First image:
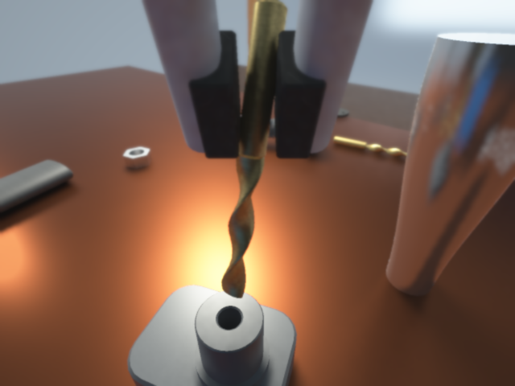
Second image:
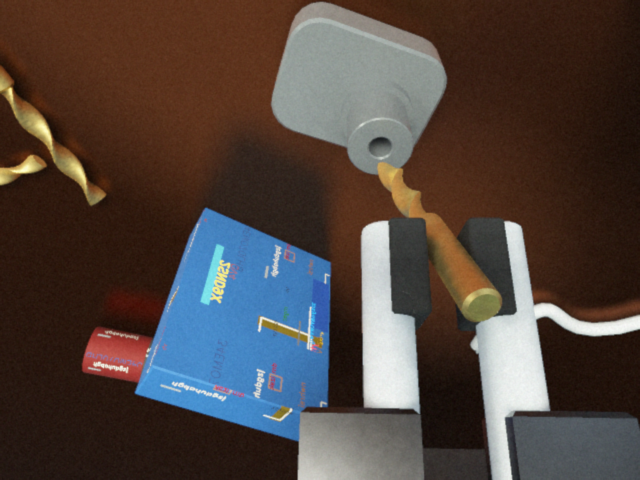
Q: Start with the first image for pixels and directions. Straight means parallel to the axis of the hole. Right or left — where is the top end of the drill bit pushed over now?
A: It is pushed over to the right.

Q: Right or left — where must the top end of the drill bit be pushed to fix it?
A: It must be pushed to the left.

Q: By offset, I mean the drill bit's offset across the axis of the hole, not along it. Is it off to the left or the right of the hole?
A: right

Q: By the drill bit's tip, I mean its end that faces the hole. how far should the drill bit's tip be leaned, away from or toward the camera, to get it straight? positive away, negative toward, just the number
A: +13.4°

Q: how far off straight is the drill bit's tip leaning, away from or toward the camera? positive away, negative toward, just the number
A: -13.4°
